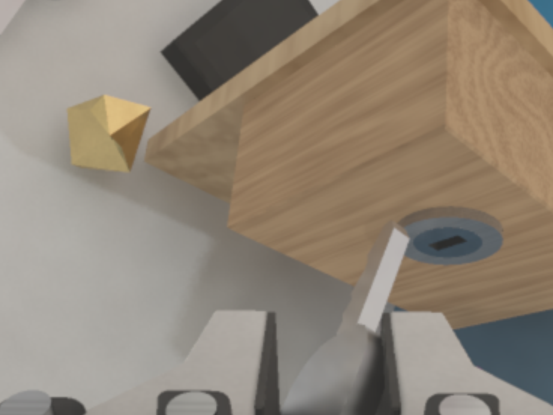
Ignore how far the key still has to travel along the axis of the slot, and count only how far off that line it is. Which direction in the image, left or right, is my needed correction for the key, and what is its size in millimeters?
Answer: Right, 8.4 mm
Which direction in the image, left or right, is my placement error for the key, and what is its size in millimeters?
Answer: Left, 8.4 mm
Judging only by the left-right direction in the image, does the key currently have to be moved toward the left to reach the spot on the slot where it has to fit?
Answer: No
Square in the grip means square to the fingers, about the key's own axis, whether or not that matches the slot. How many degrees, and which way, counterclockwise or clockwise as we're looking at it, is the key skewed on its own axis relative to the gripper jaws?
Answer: 31 degrees clockwise
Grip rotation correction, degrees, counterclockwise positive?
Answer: +31°
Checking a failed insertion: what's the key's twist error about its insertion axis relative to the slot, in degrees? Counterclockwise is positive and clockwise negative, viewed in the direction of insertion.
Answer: 16°
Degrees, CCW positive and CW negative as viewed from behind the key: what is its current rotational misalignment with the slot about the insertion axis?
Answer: 16°
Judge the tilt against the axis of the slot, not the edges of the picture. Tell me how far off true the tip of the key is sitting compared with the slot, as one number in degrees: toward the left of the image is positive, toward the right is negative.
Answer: -13°
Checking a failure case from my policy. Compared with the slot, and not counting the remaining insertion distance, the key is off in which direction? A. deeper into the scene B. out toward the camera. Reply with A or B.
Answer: B
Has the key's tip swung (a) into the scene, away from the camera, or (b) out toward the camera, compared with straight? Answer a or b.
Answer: a
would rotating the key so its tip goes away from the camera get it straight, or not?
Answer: no
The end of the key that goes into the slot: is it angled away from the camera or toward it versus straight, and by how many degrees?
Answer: Away from the camera, 15°
